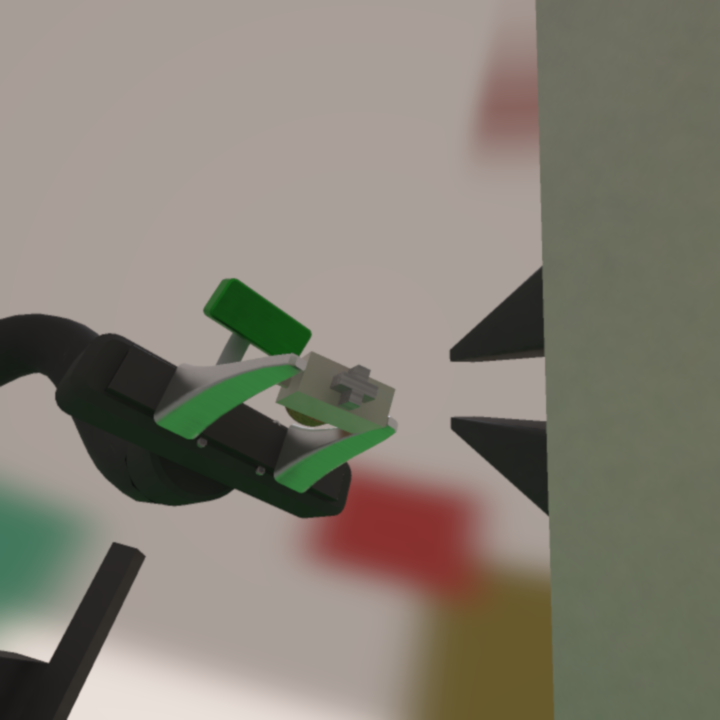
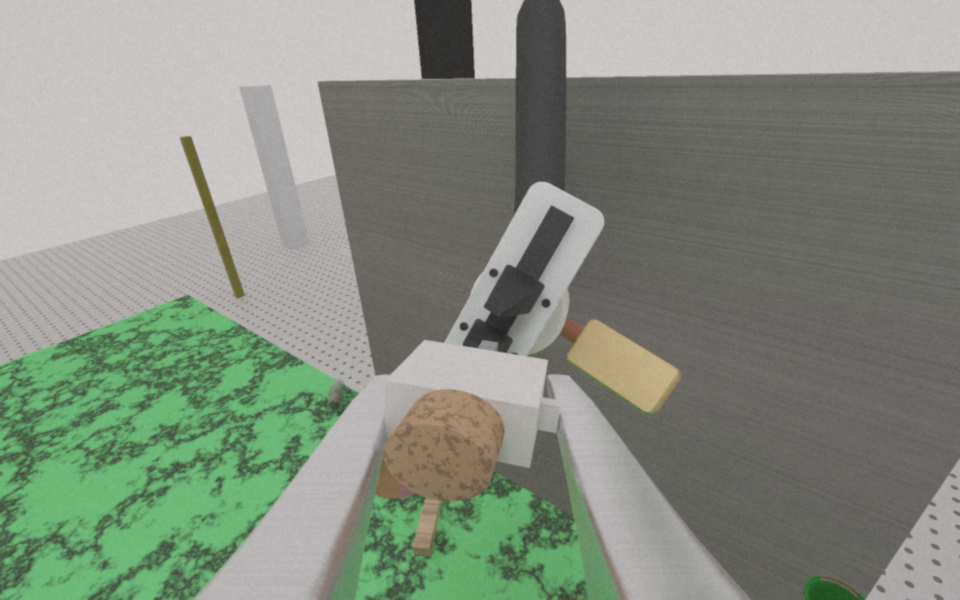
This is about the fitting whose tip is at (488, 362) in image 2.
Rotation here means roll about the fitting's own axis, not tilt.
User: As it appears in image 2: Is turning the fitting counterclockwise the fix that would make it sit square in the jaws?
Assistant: Yes
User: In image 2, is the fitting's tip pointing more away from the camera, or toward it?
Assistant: Away
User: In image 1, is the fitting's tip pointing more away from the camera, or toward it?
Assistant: Toward
